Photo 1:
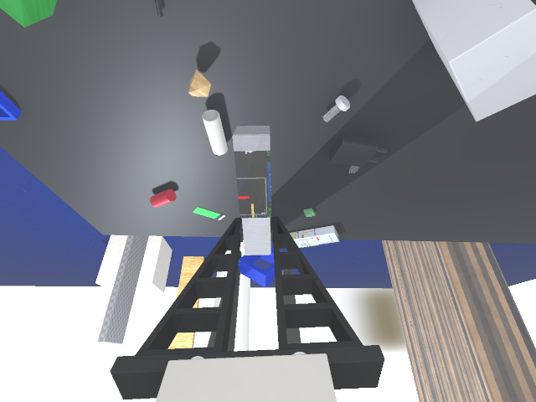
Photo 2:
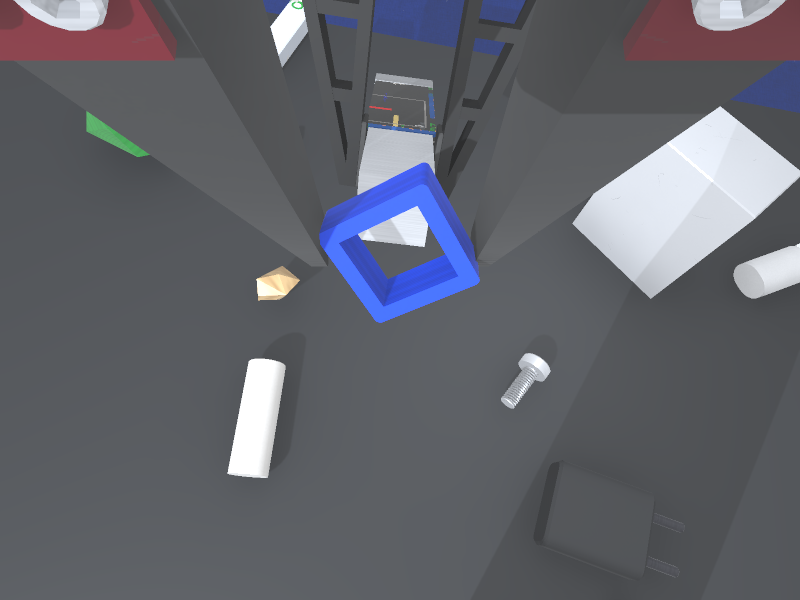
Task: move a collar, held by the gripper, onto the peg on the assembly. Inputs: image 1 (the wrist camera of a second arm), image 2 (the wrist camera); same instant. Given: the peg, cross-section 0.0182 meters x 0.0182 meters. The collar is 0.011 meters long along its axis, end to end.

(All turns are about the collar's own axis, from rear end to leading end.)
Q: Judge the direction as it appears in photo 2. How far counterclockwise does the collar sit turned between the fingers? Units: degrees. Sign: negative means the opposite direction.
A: 29
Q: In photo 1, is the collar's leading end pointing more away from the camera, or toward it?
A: toward
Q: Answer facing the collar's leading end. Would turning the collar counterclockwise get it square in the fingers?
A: yes
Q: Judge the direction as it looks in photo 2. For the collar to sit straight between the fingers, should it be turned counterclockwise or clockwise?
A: clockwise
